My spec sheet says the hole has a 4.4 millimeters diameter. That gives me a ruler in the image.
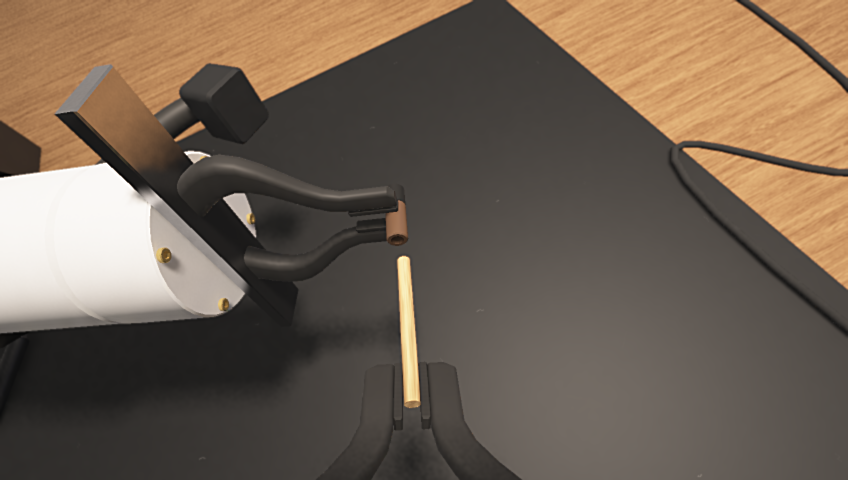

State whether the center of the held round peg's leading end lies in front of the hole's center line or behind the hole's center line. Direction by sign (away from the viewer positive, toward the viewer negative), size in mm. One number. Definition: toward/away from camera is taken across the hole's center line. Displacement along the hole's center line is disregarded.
1.3
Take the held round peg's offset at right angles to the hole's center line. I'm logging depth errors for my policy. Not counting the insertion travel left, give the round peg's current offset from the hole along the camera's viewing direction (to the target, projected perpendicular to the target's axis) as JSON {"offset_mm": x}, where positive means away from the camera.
{"offset_mm": 1.3}
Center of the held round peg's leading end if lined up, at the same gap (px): (398, 258)
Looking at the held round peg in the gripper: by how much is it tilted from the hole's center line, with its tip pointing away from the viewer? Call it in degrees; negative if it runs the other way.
9
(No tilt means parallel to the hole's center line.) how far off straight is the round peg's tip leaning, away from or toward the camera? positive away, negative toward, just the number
+9°
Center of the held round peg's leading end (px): (403, 260)
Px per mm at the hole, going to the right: 2.9
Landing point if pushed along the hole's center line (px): (402, 242)
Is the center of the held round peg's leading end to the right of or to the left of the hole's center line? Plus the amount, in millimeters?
Right, 1.6 mm
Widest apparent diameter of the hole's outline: 13 px
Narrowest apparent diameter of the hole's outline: 8 px
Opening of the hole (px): (397, 240)
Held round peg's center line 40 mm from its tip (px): (410, 373)
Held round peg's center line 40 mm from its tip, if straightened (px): (412, 382)
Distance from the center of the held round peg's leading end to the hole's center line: 2.1 mm
